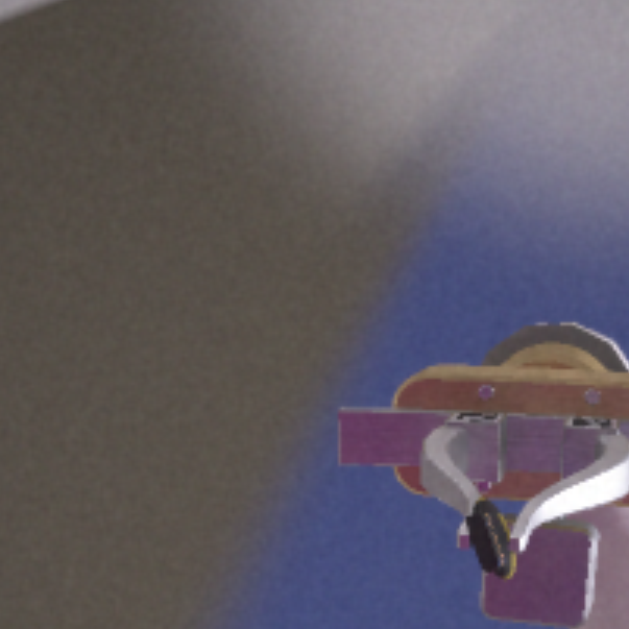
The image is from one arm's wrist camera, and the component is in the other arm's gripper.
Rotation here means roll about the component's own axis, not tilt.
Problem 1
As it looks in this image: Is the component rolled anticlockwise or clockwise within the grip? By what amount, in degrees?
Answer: 22° anticlockwise
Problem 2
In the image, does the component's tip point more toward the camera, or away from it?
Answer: Toward
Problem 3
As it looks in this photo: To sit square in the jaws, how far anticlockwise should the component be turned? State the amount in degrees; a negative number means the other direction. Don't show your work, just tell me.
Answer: -22
